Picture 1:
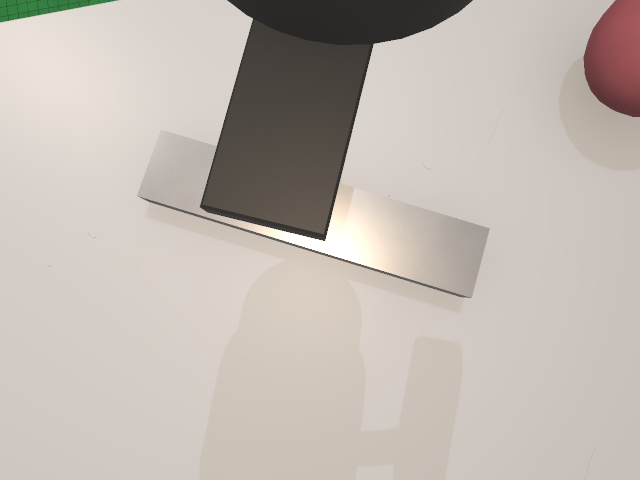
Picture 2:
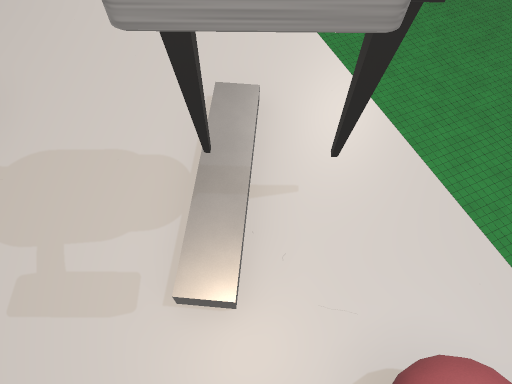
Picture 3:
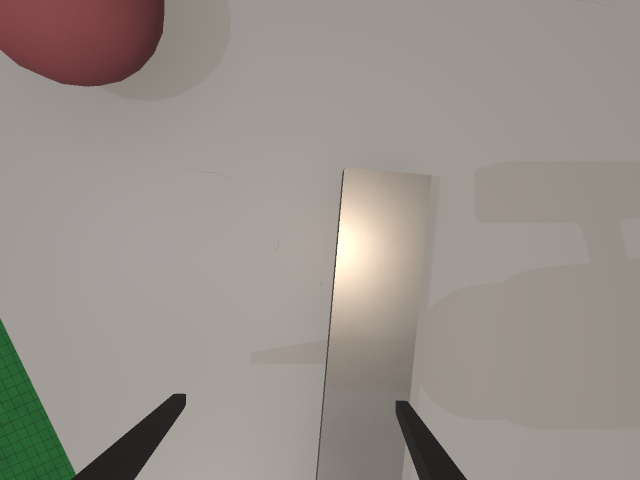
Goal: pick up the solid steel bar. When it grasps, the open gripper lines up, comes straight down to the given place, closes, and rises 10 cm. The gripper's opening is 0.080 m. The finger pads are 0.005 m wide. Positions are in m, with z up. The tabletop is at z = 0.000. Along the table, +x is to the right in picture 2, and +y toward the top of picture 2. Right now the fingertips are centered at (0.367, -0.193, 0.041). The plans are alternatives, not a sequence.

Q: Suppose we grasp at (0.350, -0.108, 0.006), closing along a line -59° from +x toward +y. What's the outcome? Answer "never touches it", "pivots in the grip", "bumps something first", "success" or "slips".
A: slips

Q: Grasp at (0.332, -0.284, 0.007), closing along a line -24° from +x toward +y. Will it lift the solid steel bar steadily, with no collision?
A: No

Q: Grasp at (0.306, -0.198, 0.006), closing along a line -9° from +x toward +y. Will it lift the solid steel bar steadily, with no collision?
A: No

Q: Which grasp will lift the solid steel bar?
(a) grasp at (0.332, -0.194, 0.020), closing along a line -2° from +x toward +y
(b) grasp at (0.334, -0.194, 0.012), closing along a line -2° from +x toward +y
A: (b)

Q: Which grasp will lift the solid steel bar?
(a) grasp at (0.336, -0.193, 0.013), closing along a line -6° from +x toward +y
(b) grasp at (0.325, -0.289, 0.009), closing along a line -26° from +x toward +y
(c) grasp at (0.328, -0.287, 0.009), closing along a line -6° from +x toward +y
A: (a)

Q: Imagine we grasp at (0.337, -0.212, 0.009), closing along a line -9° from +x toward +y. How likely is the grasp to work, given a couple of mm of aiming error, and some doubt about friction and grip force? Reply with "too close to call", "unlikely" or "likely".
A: too close to call

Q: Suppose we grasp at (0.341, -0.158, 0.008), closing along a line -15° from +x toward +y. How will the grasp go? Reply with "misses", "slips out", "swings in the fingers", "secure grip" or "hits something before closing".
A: swings in the fingers

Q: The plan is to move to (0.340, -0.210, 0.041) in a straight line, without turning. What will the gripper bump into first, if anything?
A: Nothing

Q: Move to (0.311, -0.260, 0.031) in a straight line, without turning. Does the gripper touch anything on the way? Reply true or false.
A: false

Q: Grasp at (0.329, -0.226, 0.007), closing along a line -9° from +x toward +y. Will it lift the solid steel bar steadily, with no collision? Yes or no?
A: No
